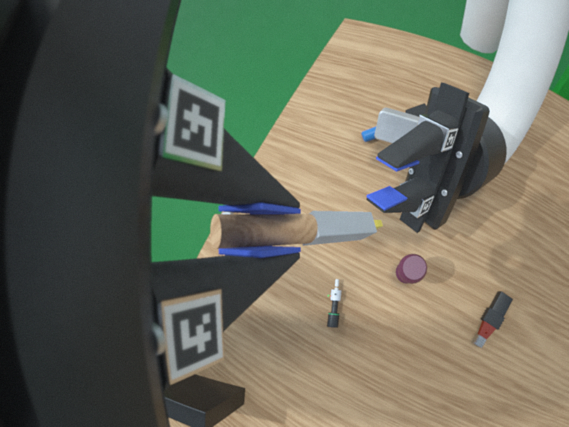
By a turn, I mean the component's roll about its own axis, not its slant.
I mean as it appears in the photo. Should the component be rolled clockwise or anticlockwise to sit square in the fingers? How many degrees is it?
Clockwise, 19°

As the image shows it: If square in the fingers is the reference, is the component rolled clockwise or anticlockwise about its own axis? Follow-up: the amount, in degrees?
Anticlockwise, 19°
